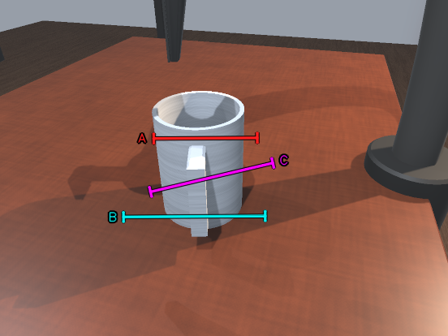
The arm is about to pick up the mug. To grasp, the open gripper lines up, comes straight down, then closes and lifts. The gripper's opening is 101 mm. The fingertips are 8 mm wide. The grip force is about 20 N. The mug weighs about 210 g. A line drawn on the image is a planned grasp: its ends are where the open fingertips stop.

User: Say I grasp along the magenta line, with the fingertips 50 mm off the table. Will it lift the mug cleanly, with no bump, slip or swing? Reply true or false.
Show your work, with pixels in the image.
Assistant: Open fingertips: (150, 191) and (272, 163)
Way in: clear.
The fingers overlap it by 44 mm from their tips.
Width at the pads: 44 mm
Once gripped, the pads press on it head-on.
Weight: about 210 g
Center of mass: (201, 168), 27 mm horizontally from the middle of where it's gripped
The pads can hold that.
Answer: true
